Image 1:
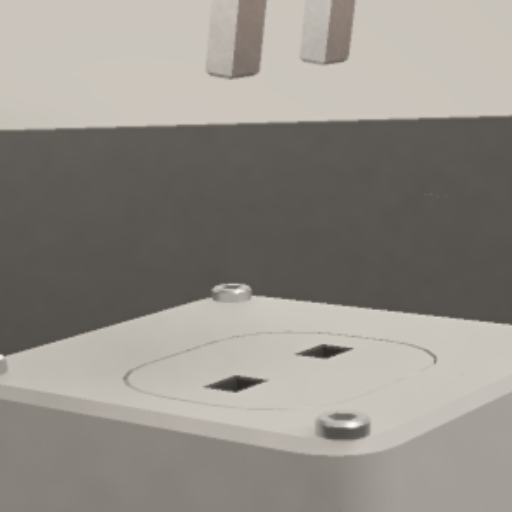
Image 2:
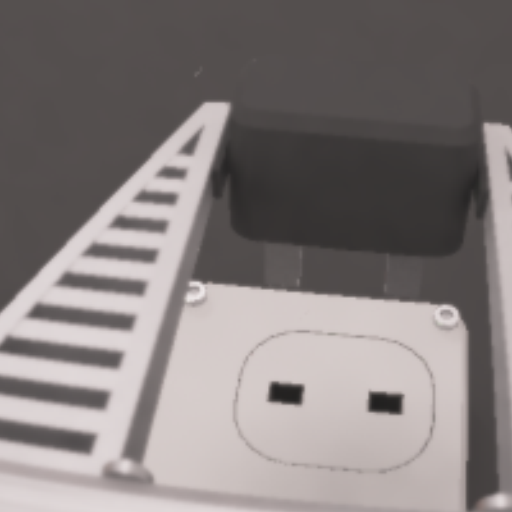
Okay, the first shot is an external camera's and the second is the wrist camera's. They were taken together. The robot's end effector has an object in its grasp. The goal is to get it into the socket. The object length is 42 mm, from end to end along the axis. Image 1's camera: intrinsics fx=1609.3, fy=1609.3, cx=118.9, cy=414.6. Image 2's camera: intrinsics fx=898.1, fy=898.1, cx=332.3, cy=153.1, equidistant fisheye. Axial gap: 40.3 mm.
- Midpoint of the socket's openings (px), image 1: [281, 367]
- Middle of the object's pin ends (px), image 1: [279, 68]
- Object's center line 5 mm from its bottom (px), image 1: [283, 30]
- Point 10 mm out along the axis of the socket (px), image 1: [281, 295]
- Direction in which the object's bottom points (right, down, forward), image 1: [-0.07, 0.93, 0.36]
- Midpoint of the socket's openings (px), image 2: [335, 398]
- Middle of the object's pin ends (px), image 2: [341, 286]
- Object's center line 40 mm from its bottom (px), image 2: [357, 101]
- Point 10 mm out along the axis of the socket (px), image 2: [337, 374]
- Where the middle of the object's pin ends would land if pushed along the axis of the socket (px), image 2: [335, 398]
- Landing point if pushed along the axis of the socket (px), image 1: [282, 366]

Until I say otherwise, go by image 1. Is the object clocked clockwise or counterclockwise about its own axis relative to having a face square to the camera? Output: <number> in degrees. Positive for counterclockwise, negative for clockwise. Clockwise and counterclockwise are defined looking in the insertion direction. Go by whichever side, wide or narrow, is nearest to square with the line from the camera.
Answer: -32

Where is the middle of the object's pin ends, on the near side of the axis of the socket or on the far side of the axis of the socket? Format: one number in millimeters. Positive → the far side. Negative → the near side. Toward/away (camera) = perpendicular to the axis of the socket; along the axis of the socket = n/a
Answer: 0.1

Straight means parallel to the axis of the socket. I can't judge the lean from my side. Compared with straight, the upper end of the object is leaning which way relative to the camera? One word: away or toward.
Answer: toward

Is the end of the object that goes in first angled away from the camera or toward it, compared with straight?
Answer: away

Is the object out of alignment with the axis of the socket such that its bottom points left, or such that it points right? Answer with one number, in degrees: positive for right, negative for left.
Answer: -7

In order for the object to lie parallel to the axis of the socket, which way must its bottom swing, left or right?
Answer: Right

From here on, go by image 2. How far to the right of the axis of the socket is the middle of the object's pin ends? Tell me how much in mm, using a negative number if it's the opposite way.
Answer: -0.1
